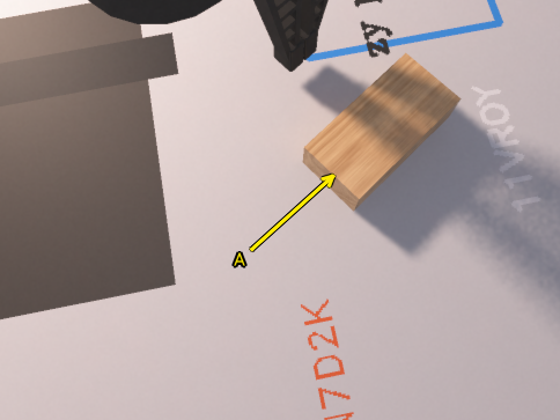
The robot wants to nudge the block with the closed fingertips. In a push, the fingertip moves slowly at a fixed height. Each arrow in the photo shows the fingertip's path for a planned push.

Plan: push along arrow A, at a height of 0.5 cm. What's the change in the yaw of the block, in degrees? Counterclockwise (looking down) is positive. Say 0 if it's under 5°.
0
